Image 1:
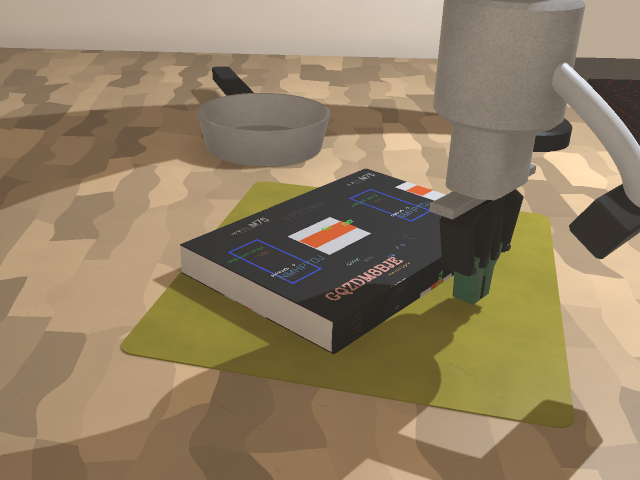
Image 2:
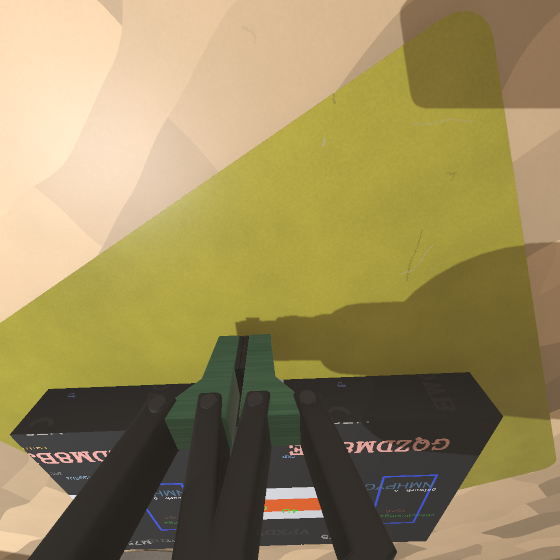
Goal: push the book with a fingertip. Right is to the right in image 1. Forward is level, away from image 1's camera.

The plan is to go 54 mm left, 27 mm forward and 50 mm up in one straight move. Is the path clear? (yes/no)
yes
